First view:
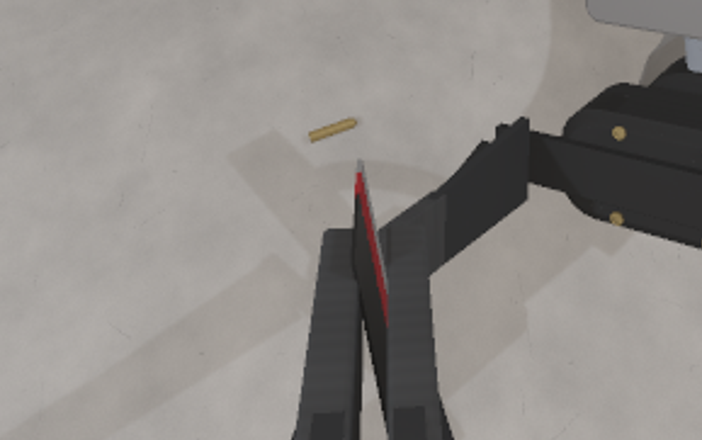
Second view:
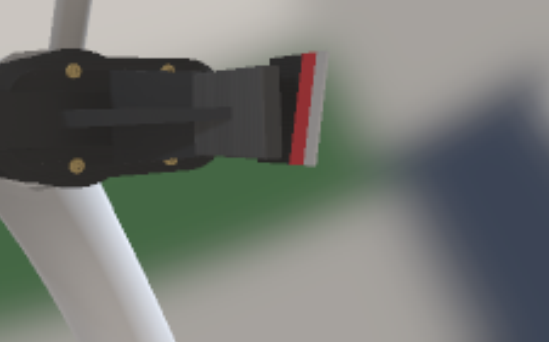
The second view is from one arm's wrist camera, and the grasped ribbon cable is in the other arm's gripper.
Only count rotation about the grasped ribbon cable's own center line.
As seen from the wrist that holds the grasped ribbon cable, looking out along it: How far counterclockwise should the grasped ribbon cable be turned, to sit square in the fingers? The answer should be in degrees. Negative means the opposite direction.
-10
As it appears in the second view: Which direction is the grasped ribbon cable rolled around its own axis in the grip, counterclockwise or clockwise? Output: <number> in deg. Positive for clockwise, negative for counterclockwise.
+10
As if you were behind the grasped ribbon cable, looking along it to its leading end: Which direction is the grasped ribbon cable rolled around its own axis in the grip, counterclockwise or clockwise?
Counterclockwise
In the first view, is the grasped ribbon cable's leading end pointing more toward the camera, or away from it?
Away
